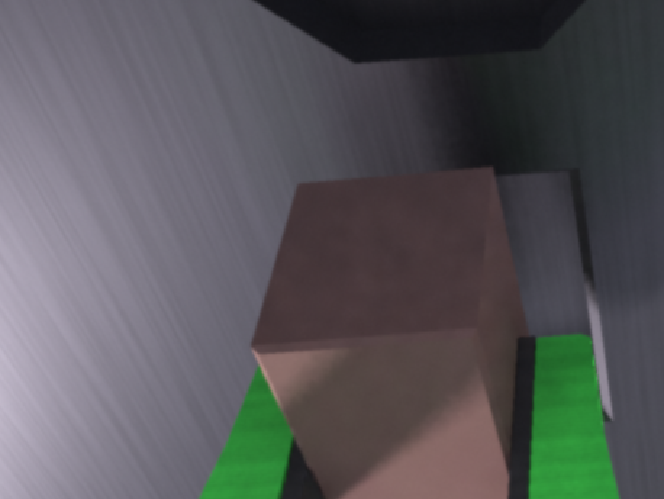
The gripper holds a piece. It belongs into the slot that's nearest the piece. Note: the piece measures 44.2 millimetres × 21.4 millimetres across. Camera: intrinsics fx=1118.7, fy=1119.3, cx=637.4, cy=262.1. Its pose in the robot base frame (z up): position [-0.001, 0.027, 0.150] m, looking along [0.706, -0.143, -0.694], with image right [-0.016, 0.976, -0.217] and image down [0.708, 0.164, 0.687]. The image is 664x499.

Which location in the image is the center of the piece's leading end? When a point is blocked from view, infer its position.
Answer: [437, 311]

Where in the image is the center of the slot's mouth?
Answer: [504, 315]

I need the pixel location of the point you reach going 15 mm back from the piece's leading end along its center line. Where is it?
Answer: [424, 407]

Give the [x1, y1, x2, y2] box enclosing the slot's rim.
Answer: [382, 178, 602, 426]

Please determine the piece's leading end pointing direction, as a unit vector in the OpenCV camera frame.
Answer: [-0.03, -0.69, 0.72]

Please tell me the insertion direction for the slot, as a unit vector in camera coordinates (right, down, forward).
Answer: [-0.03, -0.69, 0.72]

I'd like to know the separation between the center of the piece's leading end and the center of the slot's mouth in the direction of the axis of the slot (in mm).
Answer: 7.3

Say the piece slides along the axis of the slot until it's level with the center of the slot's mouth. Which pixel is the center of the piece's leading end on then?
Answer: [442, 269]

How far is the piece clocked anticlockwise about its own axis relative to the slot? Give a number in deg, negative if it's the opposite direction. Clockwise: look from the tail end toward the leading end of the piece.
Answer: 1

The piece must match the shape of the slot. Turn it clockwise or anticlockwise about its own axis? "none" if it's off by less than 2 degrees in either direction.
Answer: none

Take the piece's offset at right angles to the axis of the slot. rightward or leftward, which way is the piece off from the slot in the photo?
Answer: leftward

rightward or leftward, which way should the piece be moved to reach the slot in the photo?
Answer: rightward

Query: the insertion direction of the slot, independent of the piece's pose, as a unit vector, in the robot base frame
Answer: [0.02, -0.25, -0.97]

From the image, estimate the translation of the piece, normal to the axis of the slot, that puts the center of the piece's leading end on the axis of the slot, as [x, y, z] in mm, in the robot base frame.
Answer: [8.6, 7.0, -1.6]

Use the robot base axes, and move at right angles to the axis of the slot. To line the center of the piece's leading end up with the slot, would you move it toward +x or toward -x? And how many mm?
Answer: 8.6 mm +x

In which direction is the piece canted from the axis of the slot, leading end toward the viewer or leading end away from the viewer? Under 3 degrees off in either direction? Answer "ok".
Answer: ok

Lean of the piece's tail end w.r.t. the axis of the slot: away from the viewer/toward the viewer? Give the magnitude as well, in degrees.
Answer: 0 degrees

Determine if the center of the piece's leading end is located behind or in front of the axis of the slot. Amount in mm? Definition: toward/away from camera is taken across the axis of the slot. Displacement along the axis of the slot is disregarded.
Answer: 7.4 mm in front

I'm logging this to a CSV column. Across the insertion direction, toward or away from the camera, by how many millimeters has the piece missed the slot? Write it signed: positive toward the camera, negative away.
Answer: 7.4

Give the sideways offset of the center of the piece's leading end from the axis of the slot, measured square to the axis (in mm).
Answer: 11.2
